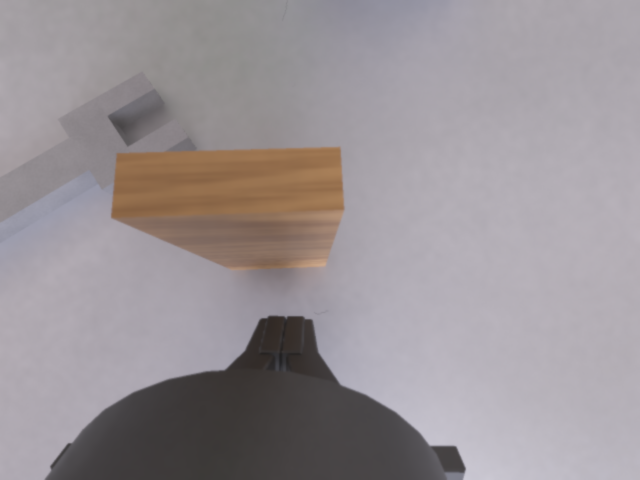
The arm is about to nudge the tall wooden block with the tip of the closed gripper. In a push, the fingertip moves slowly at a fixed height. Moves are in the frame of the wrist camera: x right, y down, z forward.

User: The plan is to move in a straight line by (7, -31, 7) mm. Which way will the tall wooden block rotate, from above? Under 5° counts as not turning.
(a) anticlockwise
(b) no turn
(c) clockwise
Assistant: a

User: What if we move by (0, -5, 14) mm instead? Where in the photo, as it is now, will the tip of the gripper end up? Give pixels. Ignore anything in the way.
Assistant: (289, 307)

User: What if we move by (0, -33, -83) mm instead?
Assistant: (218, 250)
